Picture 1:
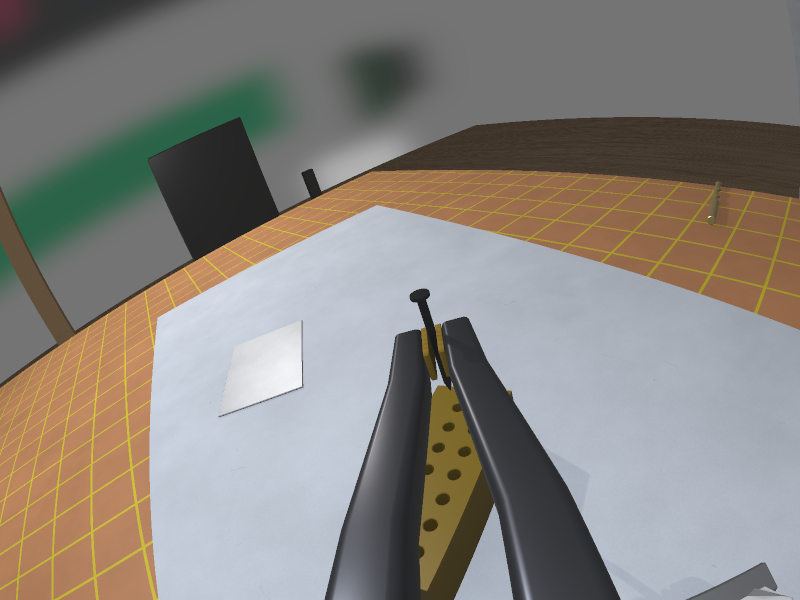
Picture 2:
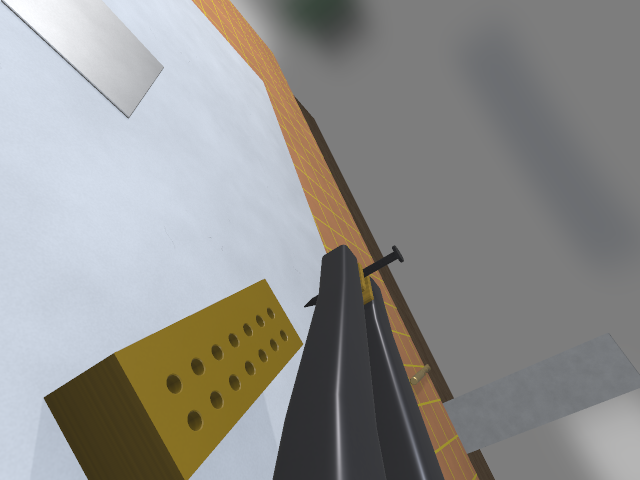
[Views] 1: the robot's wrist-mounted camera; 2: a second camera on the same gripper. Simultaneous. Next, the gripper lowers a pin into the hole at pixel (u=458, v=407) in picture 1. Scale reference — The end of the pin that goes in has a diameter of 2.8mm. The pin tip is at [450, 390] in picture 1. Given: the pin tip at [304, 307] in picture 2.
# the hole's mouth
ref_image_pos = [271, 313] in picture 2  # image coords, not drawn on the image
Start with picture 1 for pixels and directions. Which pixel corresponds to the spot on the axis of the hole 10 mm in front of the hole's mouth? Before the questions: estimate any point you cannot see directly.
[452, 388]
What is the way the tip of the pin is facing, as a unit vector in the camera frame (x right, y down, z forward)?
[0.30, 0.84, 0.46]
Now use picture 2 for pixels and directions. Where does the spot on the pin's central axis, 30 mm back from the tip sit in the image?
[376, 266]
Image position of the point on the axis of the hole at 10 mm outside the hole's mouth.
[291, 301]
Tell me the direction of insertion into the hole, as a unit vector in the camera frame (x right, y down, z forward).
[-0.82, 0.50, 0.28]
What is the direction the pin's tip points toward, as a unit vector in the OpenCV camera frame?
[-0.82, 0.50, 0.28]
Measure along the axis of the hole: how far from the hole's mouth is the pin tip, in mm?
16.3 mm
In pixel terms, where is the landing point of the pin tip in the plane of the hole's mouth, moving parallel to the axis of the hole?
[268, 327]
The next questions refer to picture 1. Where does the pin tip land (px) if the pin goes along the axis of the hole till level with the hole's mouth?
[460, 421]
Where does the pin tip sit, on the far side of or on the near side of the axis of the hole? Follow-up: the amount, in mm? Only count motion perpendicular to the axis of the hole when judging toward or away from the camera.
near side, 8.0 mm
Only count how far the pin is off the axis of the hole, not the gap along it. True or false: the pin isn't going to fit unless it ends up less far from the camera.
False
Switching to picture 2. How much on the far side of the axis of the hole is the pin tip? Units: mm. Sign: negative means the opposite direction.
-6.9
